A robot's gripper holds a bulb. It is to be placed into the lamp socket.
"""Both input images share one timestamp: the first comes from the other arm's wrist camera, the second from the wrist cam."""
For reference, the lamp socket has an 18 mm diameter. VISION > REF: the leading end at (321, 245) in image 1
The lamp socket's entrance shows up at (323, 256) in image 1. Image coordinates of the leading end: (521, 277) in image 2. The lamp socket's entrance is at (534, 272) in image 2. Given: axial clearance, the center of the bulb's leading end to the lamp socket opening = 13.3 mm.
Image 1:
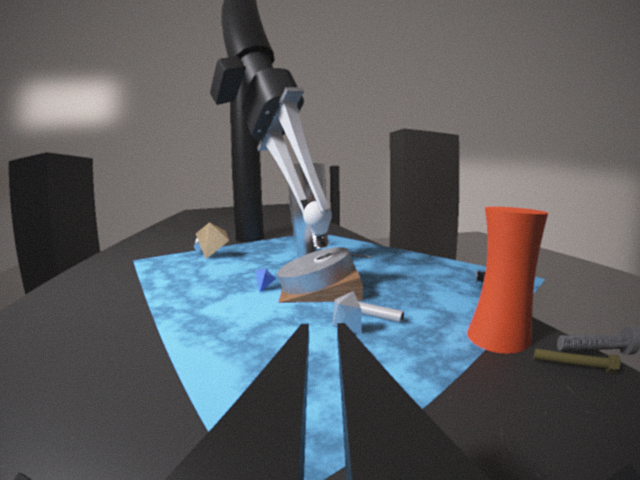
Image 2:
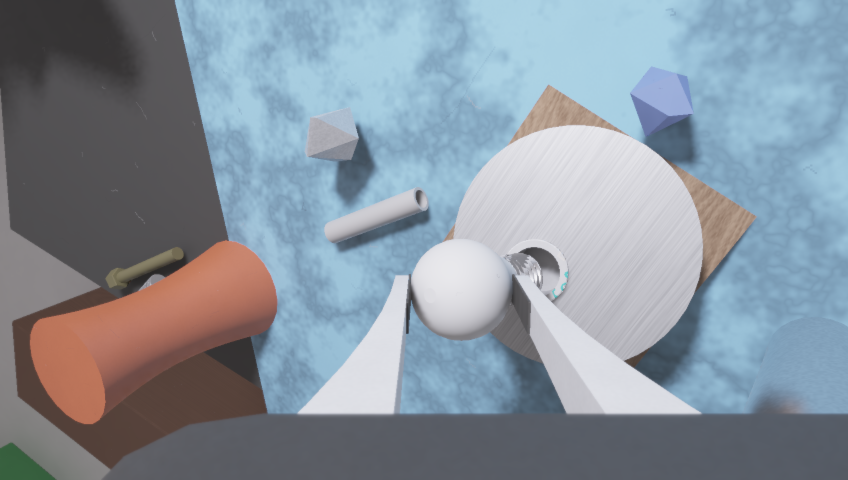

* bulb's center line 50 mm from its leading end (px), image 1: (315, 202)
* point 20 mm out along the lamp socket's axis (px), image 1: (318, 239)
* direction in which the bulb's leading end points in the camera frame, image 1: [0.12, 0.89, 0.44]
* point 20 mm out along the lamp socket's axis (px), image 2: (523, 278)
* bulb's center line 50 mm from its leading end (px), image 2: (430, 295)
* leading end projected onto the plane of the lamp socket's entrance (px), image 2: (528, 273)
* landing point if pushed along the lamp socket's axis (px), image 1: (325, 256)

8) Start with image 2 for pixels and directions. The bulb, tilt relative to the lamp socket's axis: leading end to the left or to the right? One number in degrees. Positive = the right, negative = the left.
+18
